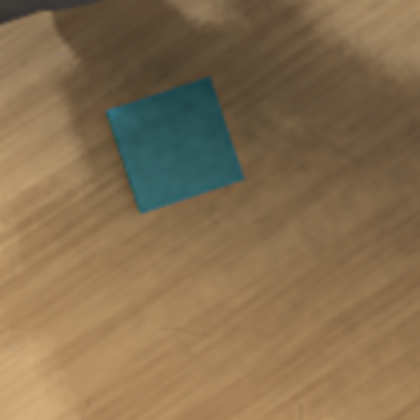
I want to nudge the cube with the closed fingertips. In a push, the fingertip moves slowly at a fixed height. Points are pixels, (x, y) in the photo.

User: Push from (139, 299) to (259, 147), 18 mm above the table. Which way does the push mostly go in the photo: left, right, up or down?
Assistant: up

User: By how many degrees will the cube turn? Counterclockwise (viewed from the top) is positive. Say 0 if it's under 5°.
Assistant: 22
